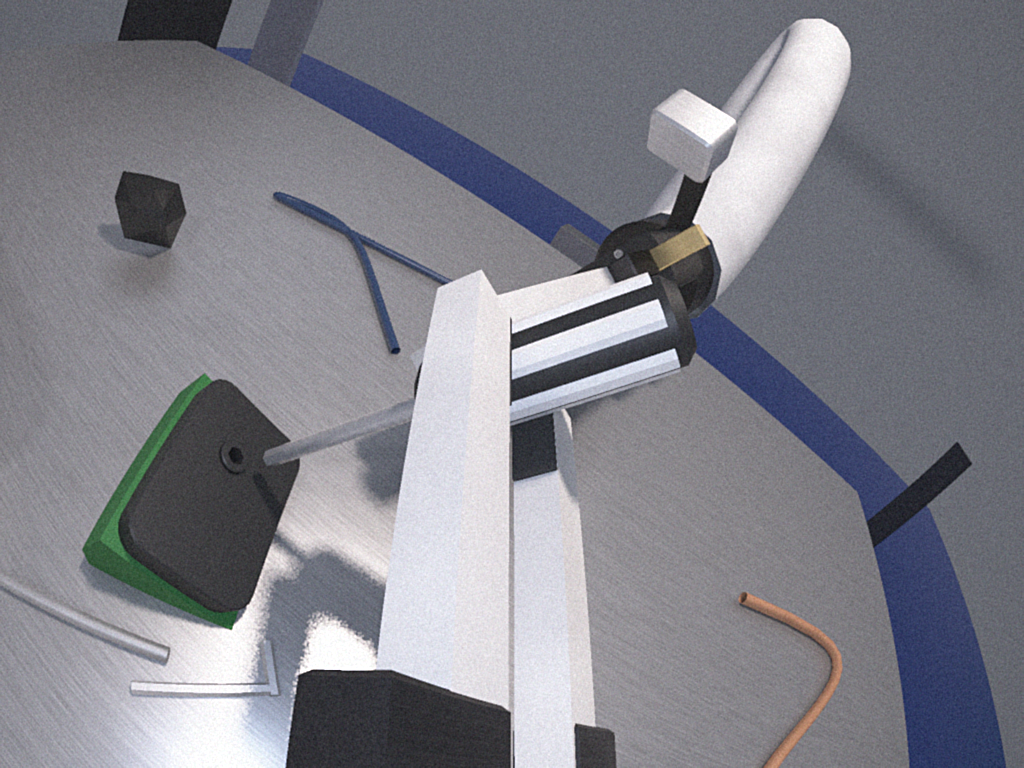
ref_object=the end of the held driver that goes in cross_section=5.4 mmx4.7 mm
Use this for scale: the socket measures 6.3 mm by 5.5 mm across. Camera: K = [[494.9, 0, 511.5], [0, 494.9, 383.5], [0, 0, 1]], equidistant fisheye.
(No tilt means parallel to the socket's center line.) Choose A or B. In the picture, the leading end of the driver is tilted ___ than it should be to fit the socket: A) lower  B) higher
B
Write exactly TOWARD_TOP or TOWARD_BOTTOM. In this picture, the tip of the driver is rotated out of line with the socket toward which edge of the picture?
TOWARD_TOP
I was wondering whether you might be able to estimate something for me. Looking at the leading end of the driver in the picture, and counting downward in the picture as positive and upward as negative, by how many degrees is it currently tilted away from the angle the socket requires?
-4.2°
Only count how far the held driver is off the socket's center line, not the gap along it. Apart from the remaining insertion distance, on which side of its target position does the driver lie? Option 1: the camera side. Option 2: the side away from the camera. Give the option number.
2
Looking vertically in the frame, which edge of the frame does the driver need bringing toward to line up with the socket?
The top edge
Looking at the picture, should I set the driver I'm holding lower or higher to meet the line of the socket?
higher
